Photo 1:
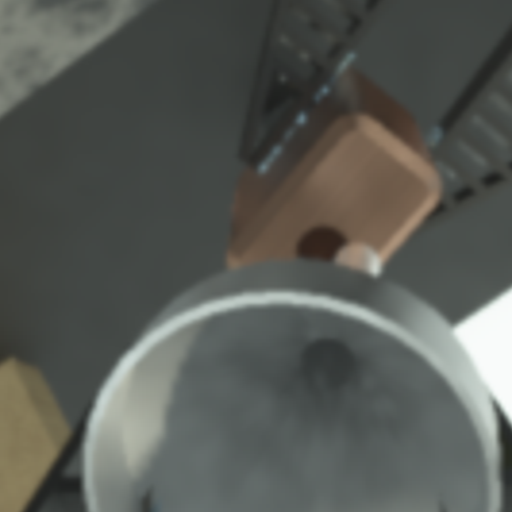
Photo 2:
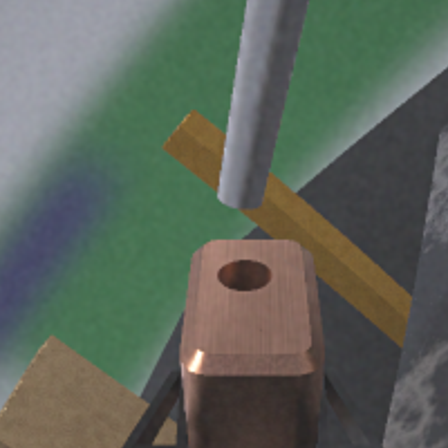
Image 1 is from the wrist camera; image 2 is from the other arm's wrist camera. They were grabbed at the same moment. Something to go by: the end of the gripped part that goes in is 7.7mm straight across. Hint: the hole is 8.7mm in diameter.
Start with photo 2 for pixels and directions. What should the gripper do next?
Swing the gripped part's back end 10° to the left, pivoting on its tip. Shift the gripped part 0.6 mm to the right and 6.2 mm further from the camera. Then slide it straight in.
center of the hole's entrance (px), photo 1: [323, 251]
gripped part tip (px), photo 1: [357, 264]
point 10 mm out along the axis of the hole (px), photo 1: [325, 276]
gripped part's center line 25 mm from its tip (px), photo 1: [340, 321]
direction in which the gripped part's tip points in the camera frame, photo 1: [0.14, -0.33, 0.93]
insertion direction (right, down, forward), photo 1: [0.00, -0.42, 0.91]
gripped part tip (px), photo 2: [240, 198]
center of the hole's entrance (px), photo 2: [244, 275]
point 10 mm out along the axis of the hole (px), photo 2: [244, 220]
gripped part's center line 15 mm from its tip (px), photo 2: [259, 95]
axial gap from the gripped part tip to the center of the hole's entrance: 17.0 mm
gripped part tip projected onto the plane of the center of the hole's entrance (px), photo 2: [241, 298]
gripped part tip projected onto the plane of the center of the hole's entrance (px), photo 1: [351, 224]
